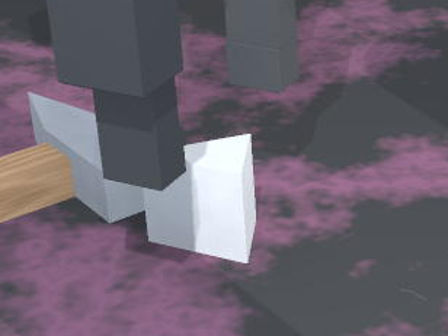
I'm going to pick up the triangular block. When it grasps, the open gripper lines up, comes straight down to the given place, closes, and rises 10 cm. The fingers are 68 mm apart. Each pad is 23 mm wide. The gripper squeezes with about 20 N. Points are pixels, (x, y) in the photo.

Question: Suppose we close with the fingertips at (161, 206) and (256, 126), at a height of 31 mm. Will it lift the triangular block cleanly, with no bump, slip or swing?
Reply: Yes
